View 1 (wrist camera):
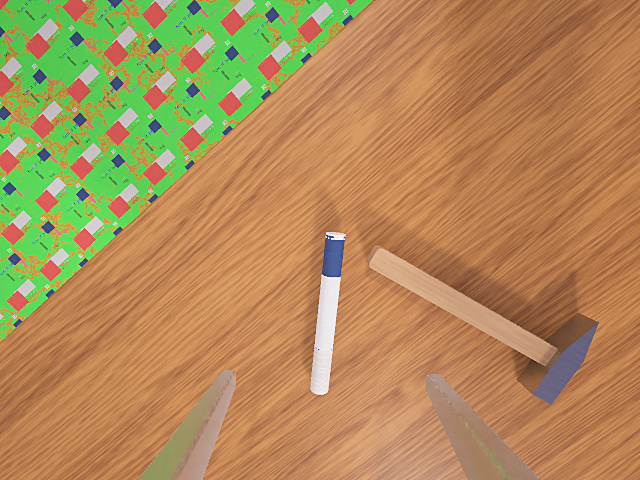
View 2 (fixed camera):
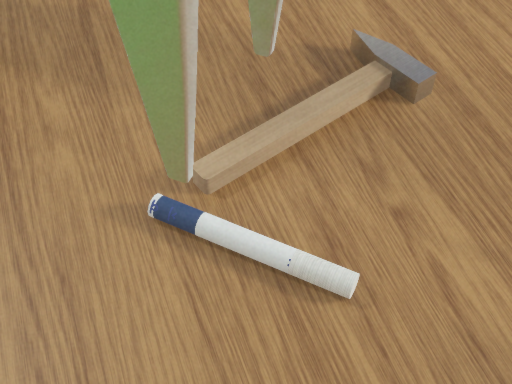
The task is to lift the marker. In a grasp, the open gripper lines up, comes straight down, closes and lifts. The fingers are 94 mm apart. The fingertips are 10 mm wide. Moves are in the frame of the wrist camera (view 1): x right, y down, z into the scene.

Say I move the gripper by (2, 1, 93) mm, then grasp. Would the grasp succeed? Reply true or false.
false

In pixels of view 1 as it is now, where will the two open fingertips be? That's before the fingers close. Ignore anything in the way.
(270, 327) and (388, 329)

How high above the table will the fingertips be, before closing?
26 mm
